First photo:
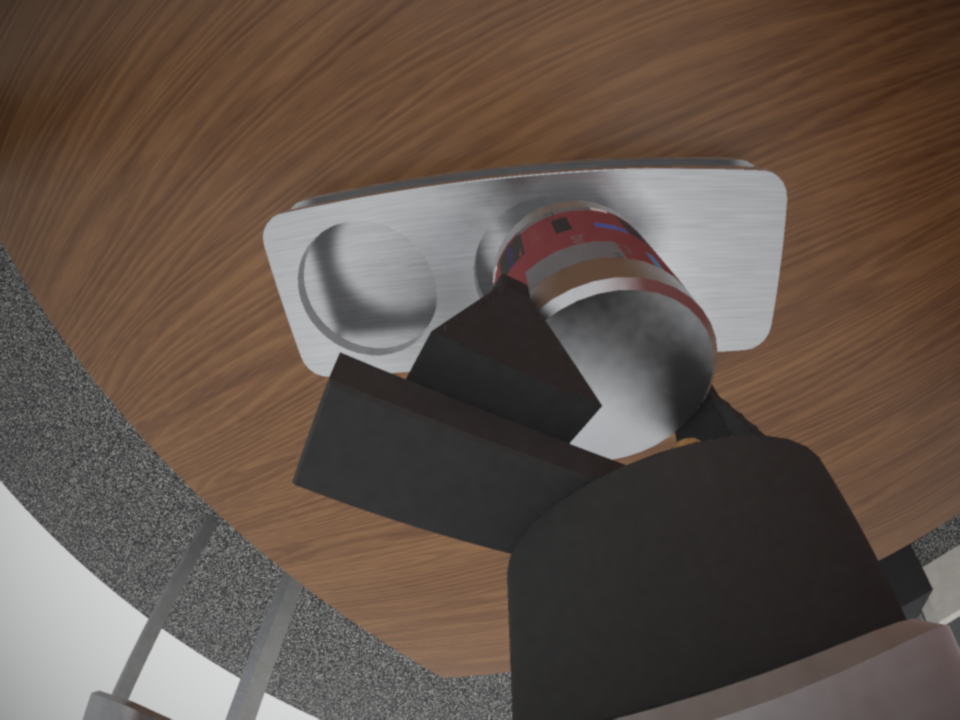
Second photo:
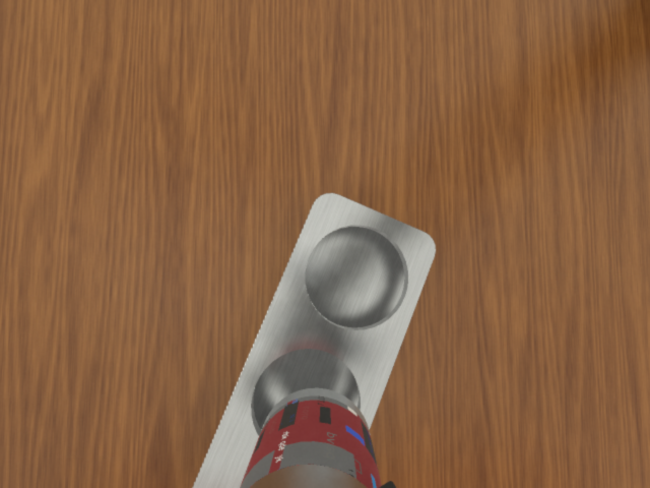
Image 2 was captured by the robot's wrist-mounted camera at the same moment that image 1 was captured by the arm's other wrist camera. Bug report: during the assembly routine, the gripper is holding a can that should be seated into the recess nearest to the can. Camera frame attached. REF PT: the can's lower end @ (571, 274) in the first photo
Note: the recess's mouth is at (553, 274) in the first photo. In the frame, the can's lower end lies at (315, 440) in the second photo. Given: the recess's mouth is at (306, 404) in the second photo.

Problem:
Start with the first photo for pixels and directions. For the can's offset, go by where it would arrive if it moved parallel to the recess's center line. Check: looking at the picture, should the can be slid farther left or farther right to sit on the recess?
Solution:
Farther left
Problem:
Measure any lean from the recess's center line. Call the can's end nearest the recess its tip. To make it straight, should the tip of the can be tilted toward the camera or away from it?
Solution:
The tip should be tilted 4° away from the camera.
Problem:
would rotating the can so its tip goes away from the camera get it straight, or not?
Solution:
yes
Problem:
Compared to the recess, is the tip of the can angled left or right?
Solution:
Left.
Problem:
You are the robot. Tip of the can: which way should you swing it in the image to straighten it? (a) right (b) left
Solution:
a
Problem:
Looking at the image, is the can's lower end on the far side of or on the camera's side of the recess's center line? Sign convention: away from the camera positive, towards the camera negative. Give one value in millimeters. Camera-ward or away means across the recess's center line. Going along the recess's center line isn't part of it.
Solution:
-6.8
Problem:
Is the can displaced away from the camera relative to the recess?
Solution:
No
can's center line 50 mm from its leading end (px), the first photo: (602, 352)
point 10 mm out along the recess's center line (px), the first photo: (554, 283)
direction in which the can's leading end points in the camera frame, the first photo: [0.00, -0.57, 0.82]
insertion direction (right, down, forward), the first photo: [0.09, -0.53, 0.84]
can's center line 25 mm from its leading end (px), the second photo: (312, 481)
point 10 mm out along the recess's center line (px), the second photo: (306, 413)
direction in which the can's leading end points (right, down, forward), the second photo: [0.00, 0.00, 1.00]
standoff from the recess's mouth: 20.3 mm
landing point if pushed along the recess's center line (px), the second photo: (314, 418)
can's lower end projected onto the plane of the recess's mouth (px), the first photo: (566, 255)
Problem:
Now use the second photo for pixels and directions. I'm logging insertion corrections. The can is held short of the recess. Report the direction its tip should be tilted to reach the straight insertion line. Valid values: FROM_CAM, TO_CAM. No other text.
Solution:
FROM_CAM
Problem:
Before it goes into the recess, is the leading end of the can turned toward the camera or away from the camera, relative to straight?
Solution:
toward
